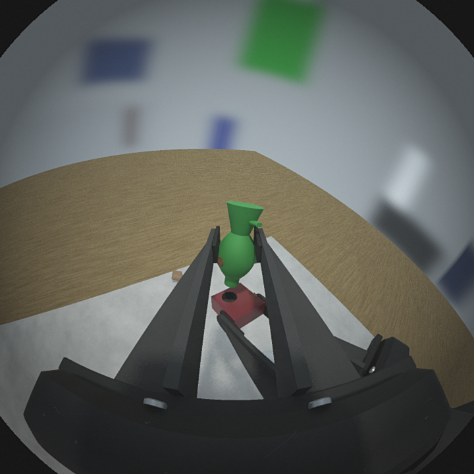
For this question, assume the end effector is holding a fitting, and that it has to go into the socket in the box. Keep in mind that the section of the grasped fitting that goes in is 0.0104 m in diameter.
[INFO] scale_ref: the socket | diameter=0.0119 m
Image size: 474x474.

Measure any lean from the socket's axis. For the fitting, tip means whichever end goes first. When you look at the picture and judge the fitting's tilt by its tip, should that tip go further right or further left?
The tip should go further right.
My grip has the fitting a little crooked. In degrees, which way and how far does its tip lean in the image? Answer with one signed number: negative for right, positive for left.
8°
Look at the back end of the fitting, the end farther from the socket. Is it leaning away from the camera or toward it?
Away
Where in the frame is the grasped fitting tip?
[231, 284]
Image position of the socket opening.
[229, 296]
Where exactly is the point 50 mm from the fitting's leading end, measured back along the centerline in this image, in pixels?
[243, 215]
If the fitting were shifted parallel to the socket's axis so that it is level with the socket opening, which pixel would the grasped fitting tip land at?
[231, 296]
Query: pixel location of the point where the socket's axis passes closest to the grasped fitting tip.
[229, 284]
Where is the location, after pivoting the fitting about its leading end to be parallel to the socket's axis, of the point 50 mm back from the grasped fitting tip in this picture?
[232, 218]
